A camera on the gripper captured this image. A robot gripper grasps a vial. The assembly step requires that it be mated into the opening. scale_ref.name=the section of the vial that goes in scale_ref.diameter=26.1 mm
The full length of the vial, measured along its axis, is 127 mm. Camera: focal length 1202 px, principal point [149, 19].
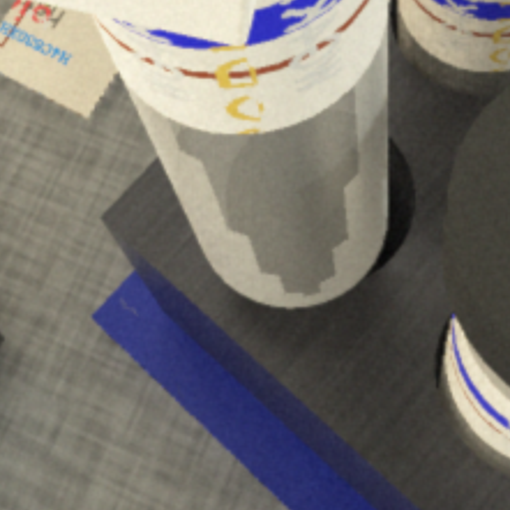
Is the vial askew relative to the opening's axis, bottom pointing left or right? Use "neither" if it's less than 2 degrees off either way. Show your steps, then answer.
Bottom at [290, 215]
50 mm back along its center line: [256, 61]
If it were straight, that would be at [256, 61]
The difference has a component of 0.1 px left
At about 9.9 px/mm, that's 0.1 / 9.9 = 0.0 mm
Its tail end leans asin(0.0 / 50) = 0° that way
Answer: neither
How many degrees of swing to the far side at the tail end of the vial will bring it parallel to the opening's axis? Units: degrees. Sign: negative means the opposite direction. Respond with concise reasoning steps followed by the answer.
If it were straight, the vial would be seen about 18° from end-on
It's seen about 18° from end-on
Its tail end leans 18 - 18 = 0°
Answer: 0
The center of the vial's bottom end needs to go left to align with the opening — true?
No
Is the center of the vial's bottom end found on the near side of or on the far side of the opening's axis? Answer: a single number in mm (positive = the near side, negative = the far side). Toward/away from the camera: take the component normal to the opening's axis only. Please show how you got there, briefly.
Bottom at [290, 215], opening at [319, 195]
Gap along the axis ≈ 15.6 mm
Pushed straight in, it lands at [298, 247]
Its miss has a component of 48.2 px to the near side
Scale that way ≈ 6.44 px/mm
Offset = 48.2 / 6.44 = 7.5 mm
Answer: 7.5
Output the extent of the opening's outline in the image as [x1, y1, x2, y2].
[225, 108, 415, 288]
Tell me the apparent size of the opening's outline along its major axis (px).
190 px
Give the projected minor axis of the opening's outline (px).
179 px
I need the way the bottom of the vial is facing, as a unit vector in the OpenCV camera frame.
[0.17, 0.45, 0.87]
